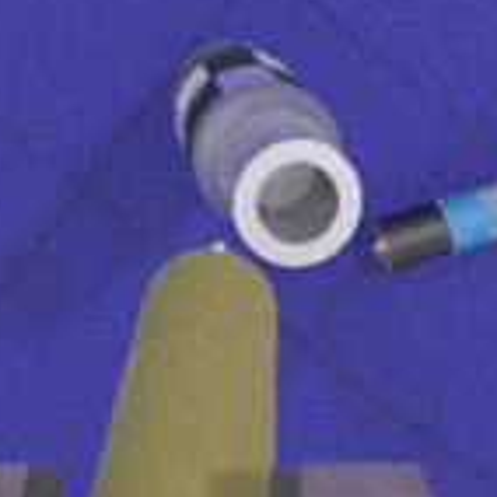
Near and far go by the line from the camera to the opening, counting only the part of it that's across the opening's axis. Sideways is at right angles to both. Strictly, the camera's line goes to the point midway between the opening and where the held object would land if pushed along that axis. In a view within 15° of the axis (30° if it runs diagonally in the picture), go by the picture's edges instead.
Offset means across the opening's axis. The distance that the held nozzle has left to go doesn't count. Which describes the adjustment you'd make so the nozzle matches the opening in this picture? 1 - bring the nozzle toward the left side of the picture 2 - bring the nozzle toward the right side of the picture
2
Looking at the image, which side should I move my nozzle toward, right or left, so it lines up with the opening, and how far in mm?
Right, 12 mm
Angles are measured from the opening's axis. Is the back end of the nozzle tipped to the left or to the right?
left
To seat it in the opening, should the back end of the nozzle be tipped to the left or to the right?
right
